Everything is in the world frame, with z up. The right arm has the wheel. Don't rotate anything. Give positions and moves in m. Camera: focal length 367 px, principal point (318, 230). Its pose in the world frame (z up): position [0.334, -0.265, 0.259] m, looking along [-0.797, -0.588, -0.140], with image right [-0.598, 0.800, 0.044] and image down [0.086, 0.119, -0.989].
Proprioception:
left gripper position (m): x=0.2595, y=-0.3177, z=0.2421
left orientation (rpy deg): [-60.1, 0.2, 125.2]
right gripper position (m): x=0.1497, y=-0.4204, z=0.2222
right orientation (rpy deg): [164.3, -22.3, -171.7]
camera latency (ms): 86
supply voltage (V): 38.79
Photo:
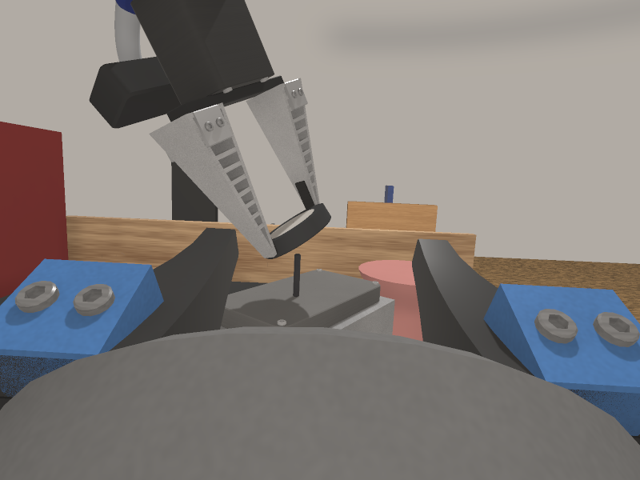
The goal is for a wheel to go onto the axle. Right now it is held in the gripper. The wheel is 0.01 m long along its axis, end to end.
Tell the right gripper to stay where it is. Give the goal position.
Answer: x=0.1497, y=-0.4204, z=0.2222
